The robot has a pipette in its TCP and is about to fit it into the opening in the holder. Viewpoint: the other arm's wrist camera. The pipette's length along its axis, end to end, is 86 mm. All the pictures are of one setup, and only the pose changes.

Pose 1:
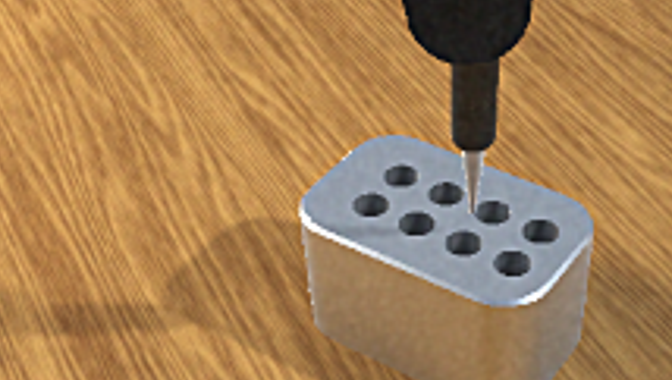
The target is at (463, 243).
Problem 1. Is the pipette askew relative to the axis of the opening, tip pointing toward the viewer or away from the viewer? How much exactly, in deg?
Away, 17°

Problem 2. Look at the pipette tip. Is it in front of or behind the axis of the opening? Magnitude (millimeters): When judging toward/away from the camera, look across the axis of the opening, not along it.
Behind, 3 mm

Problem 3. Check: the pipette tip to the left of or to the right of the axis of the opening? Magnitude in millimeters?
Right, 2 mm
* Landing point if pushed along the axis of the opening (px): (472, 234)
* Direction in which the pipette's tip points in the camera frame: [0.02, 0.41, 0.91]

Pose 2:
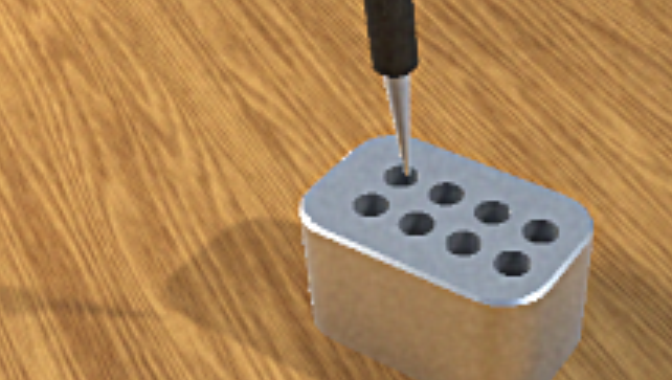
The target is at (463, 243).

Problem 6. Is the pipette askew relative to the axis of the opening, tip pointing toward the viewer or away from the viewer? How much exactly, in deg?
Away, 4°

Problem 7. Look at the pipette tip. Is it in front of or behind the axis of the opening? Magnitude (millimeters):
In front, 2 mm

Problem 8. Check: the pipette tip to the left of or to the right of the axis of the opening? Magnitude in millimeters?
Left, 12 mm
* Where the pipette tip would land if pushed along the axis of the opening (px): (410, 249)
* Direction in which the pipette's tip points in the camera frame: [0.06, 0.61, 0.79]

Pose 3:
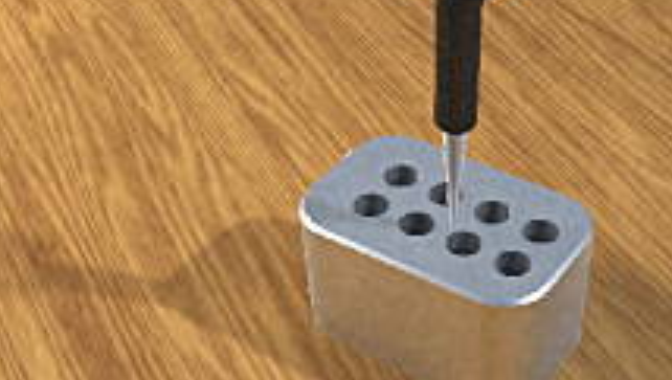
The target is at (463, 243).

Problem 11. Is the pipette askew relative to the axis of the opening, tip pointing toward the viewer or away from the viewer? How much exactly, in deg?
Away, 1°

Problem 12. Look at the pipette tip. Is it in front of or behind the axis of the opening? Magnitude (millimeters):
Behind, 4 mm

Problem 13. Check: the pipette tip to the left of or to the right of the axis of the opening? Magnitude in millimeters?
Left, 3 mm
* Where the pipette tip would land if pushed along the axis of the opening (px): (452, 231)
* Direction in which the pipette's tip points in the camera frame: [-0.02, 0.65, 0.76]

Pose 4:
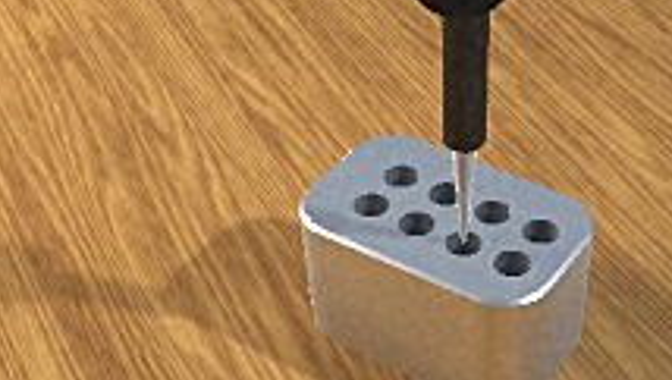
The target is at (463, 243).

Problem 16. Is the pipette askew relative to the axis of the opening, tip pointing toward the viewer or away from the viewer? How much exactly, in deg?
0°

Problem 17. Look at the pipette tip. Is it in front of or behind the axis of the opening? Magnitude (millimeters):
0 mm

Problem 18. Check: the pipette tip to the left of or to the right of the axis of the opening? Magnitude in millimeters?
0 mm
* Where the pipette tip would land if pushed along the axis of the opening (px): (463, 243)
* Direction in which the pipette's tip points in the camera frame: [0.01, 0.66, 0.75]

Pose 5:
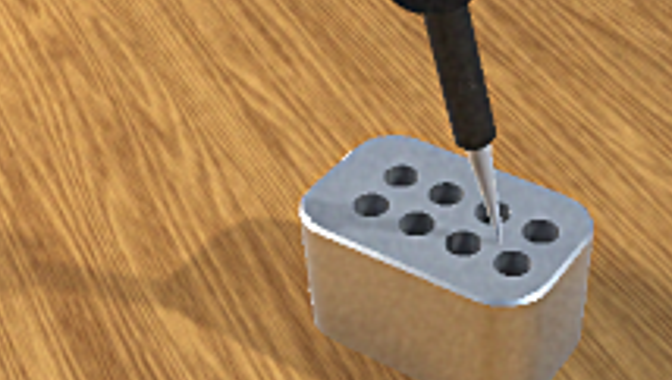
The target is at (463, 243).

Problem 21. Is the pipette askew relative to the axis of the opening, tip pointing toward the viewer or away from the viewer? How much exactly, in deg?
Toward, 4°

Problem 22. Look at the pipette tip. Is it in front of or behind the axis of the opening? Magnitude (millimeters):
0 mm

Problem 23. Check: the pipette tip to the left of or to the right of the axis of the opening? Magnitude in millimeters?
Right, 8 mm
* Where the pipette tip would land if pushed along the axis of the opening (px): (500, 243)
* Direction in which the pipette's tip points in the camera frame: [0.22, 0.70, 0.68]

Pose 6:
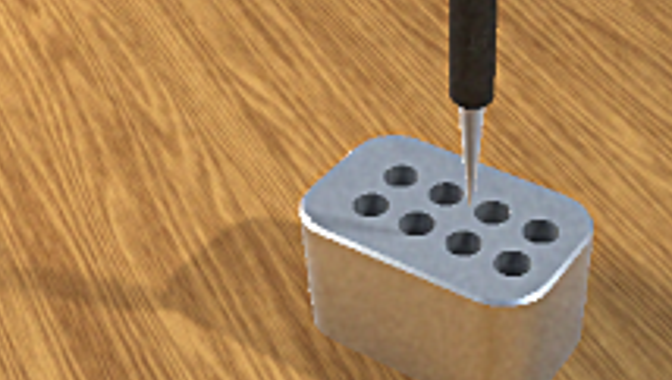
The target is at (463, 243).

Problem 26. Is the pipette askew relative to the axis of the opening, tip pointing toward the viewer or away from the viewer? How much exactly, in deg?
0°

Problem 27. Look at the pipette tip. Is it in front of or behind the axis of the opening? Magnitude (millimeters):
0 mm

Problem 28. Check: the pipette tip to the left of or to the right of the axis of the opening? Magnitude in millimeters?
Right, 1 mm
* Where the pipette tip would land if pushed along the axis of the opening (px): (469, 243)
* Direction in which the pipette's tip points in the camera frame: [0.01, 0.66, 0.75]

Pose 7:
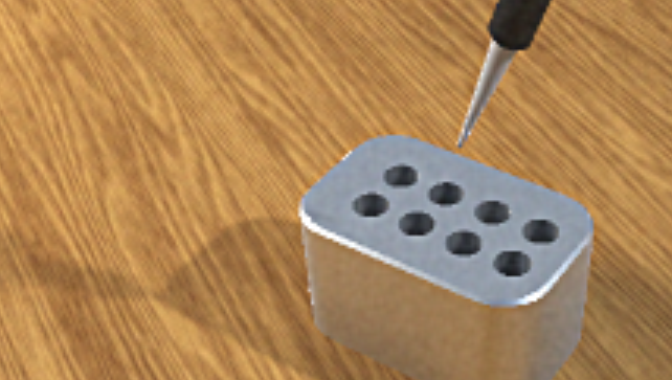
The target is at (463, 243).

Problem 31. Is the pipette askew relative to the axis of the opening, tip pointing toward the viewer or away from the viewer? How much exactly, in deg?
Away, 2°

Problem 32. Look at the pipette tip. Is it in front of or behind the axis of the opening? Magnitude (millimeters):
Behind, 1 mm

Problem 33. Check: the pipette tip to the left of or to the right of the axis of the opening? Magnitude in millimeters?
Left, 1 mm
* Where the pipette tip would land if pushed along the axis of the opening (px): (459, 239)
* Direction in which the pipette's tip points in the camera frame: [-0.33, 0.60, 0.73]

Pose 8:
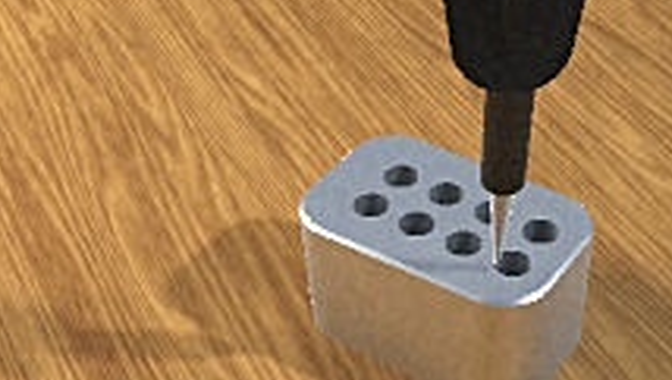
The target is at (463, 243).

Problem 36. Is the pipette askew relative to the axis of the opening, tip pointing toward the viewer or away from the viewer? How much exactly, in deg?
Away, 11°

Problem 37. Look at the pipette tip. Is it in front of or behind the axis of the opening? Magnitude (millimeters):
In front, 8 mm

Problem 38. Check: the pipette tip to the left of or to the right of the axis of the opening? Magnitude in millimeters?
Right, 7 mm
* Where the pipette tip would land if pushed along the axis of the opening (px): (496, 269)
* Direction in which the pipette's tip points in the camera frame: [-0.01, 0.50, 0.86]
